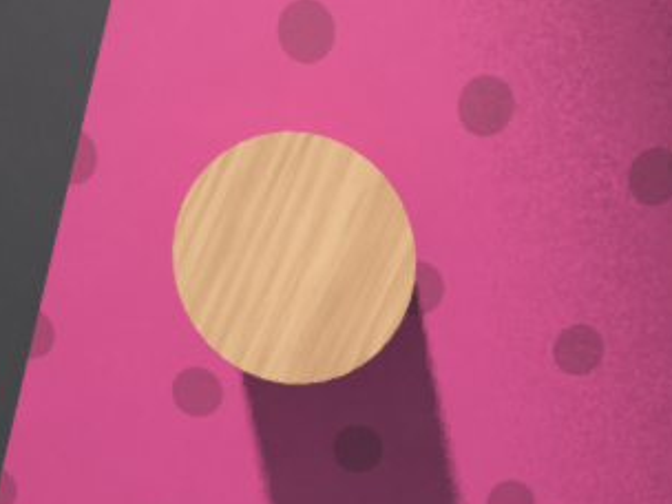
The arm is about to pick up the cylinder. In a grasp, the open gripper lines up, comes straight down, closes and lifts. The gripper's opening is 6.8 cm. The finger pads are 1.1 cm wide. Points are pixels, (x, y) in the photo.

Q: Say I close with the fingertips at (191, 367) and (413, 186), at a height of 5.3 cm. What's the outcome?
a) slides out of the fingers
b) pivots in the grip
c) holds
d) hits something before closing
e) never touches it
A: c
